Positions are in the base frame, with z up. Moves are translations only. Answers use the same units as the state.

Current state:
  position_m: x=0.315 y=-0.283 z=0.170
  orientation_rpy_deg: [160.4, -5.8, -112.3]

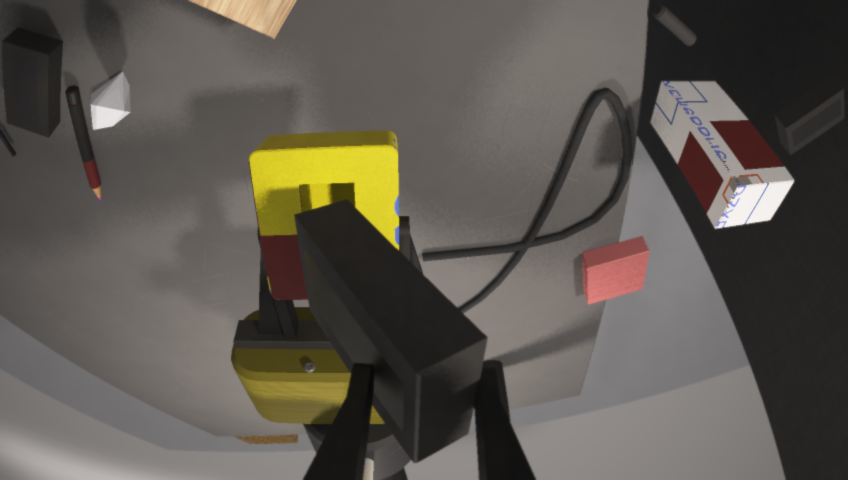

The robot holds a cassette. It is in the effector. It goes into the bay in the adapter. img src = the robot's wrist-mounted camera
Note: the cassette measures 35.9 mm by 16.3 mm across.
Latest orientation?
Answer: [160.4, -5.8, -112.3]
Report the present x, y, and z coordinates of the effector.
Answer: x=0.315 y=-0.283 z=0.170
